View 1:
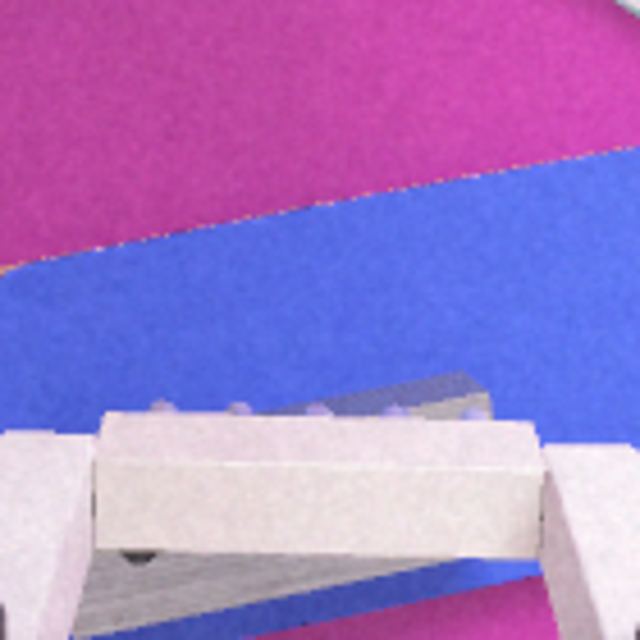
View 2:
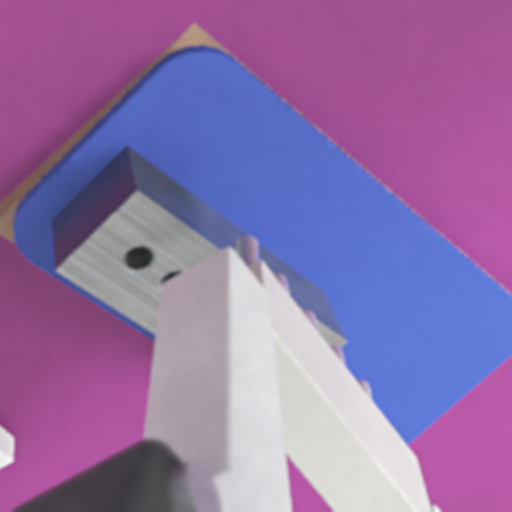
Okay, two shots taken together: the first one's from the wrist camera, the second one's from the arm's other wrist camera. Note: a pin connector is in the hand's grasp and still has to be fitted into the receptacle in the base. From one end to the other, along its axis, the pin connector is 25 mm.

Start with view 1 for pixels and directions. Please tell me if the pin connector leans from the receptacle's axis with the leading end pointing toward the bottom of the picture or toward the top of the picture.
Up
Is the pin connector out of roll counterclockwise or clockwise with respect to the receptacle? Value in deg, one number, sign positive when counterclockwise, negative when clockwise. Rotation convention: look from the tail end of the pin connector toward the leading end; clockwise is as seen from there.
-11
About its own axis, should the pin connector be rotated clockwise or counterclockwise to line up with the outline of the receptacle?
Counterclockwise
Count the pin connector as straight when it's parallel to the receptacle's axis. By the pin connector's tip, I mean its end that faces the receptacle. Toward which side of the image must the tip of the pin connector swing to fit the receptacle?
Left
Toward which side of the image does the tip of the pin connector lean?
Right
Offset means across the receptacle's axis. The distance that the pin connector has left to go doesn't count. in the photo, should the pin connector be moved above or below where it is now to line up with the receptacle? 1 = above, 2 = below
2
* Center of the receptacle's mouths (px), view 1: [281, 516]
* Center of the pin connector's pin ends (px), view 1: [317, 418]
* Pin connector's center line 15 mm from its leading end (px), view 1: [317, 471]
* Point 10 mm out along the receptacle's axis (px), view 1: [294, 540]
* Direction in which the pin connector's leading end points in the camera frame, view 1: [0.05, -0.38, 0.92]
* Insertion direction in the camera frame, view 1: [-0.09, -0.25, 0.96]
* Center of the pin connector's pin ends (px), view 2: [304, 318]
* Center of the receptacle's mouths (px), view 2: [210, 308]
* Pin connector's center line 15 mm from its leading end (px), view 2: [317, 393]
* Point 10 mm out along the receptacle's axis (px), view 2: [223, 353]
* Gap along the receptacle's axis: 0.0113 m
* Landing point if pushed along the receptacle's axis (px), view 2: [284, 269]
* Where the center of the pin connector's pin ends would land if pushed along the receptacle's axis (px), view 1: [301, 396]
